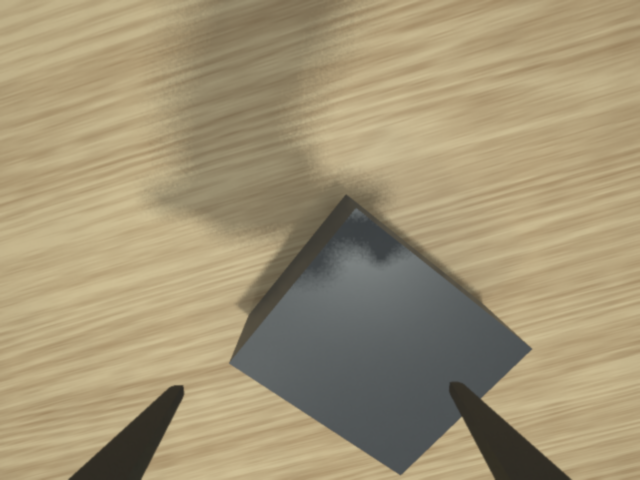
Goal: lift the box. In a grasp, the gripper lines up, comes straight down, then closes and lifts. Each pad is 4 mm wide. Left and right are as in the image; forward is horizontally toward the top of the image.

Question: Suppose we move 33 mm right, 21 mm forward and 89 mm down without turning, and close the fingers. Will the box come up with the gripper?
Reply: No
